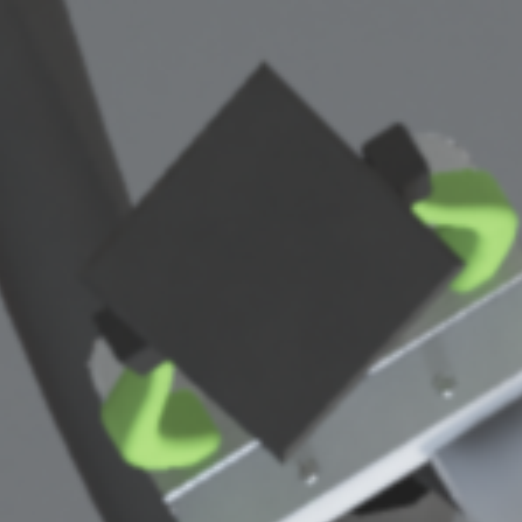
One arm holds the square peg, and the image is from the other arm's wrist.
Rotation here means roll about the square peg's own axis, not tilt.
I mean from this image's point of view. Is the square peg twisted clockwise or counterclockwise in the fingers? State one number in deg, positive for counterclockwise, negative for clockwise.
15
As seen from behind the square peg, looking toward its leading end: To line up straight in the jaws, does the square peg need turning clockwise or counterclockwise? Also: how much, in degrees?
Counterclockwise, 15°
